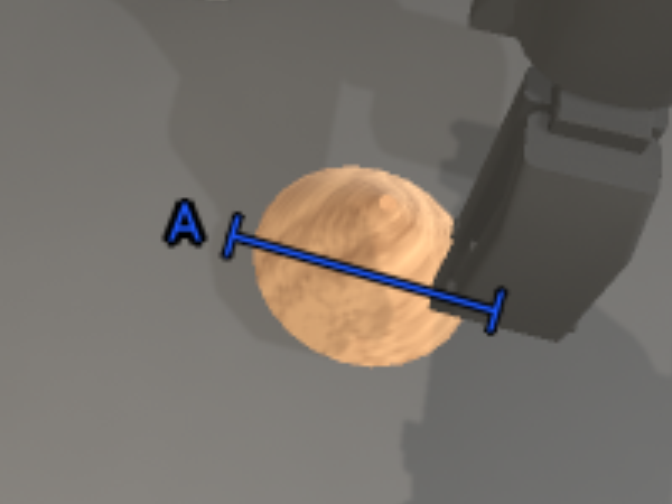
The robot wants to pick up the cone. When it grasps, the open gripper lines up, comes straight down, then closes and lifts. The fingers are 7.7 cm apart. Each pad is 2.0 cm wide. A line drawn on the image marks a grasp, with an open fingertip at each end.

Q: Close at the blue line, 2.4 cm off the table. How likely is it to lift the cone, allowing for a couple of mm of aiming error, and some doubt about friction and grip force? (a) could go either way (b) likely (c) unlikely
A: c
